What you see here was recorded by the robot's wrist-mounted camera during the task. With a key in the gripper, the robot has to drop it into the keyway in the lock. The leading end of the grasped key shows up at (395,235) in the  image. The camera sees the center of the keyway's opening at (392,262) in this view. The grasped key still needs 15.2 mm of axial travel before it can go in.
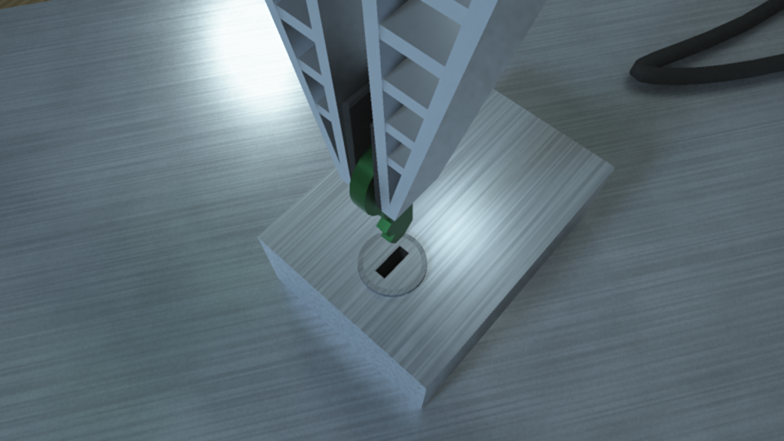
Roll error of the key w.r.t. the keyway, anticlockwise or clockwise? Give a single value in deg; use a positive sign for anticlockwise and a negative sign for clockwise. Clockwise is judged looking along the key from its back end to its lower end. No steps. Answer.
0

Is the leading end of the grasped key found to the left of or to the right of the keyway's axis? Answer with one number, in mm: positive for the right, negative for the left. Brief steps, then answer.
Lower end at (395,235), keyway at (392,262)
Gap along the axis ≈ 15.2 mm
Pushed straight in, it lands at (395,261)
Its miss has a component of 3.1 px to the right
Scale that way ≈ 3.98 px/mm
Offset = 3.1 / 3.98 = 0.8 mm
Final answer: 0.8

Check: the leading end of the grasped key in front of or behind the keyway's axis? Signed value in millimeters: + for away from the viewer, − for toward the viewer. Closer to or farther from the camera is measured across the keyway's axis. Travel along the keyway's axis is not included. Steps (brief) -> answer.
Lower end at (395,235), keyway at (392,262)
Gap along the axis ≈ 15.2 mm
Pushed straight in, it lands at (395,261)
Its miss has a component of 0.1 px away from the viewer
Scale that way ≈ 3.68 px/mm
Offset = 0.1 / 3.68 = 0.0 mm
Final answer: 0.0

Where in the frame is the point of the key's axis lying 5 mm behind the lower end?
(394,225)

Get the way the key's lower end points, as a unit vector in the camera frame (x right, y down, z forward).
[0.05, 0.47, 0.88]

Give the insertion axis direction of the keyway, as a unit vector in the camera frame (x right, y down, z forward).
[0.02, 0.45, 0.89]
